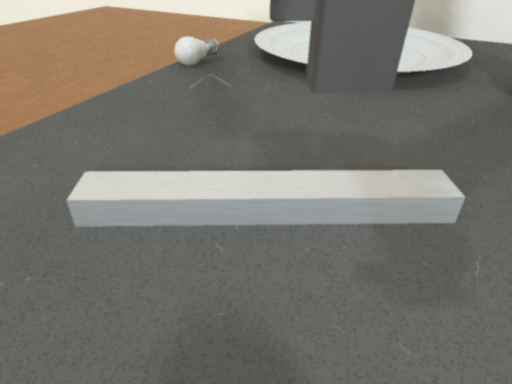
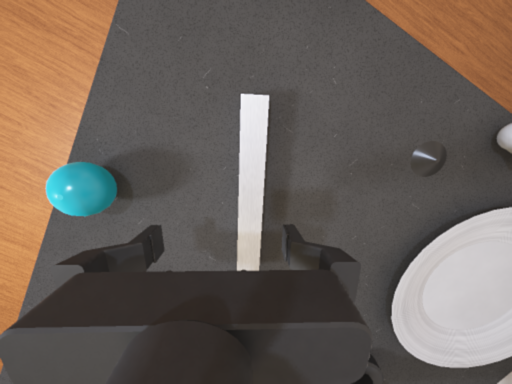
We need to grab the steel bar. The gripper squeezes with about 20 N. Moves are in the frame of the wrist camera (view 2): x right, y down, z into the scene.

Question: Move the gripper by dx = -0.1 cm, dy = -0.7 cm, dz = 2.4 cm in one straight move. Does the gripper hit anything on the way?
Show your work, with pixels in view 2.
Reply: Path of the gripper's tip: (223, 237) to (226, 223)
Height above the table: 9.0 cm to 6.5 cm
Nothing is in the way.
Answer: No.

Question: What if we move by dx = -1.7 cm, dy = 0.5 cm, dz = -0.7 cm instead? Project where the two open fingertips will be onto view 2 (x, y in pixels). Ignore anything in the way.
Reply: (134, 248) and (259, 247)

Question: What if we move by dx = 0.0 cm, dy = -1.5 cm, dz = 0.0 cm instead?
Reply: (163, 216) and (282, 216)

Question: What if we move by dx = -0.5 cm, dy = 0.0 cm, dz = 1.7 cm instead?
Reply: (166, 233) and (273, 232)

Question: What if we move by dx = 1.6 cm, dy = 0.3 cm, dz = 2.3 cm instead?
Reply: (195, 235) and (297, 234)

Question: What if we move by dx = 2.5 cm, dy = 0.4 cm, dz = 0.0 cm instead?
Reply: (197, 242) and (316, 241)

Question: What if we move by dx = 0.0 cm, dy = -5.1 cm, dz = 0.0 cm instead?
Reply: (163, 168) and (282, 168)

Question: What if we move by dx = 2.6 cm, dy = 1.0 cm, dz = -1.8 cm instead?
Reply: (191, 259) and (325, 257)
